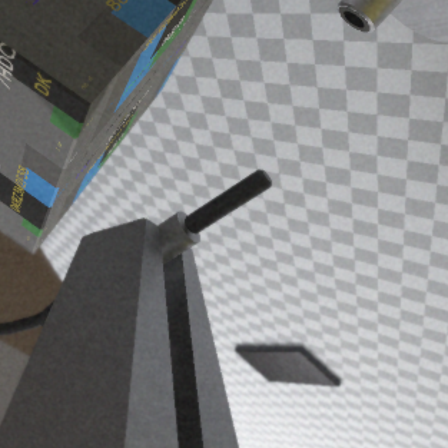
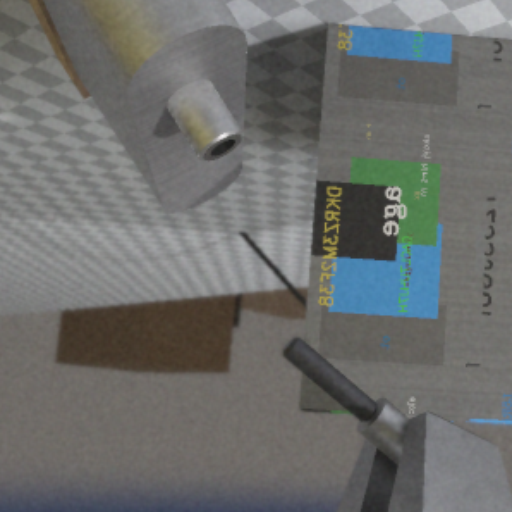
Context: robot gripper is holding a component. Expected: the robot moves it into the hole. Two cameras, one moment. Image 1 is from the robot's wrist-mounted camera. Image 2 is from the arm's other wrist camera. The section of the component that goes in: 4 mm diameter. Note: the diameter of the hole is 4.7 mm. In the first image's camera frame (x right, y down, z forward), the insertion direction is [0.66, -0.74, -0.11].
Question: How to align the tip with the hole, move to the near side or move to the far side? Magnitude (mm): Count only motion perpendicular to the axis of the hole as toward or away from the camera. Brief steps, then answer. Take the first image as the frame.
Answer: The first image: tip at (267, 176), hole at (354, 19)
The second image: tip at (288, 344), hole at (222, 147)
Let g be the gap along the axis, d the offset away from the first image's camera, and s the offset to the right in the first image
s ≈ 7.8 mm
In the first image it looks 28.9 mm out along the axis: 0.94 g + 0.34 d - 0.01 s = 28.9
In the second image it looks -7.9 mm across the axis (right is positive): 1.0 d - 0.08 s = -7.9
Solving: g = 33.5 mm, d = -7.3 mm
=> far side, 7.3 mm

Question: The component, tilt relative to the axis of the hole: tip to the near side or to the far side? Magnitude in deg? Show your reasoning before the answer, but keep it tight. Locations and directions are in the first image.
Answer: If it were straight, the component would be seen about 86° from end-on
It's seen about 101° from end-on
Its back end leans 101 - 86 = 15° to the far side, so its tip points to the near side
=> near side, 15°

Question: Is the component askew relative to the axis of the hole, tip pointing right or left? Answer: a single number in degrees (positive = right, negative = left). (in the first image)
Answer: 14
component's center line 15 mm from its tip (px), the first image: (201, 218)
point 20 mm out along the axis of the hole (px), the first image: (281, 98)
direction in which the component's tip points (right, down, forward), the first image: [0.73, -0.56, -0.40]
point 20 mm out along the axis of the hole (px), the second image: (288, 250)
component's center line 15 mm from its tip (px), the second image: (357, 403)
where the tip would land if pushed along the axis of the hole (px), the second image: (170, 160)
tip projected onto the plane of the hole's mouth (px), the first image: (399, 34)
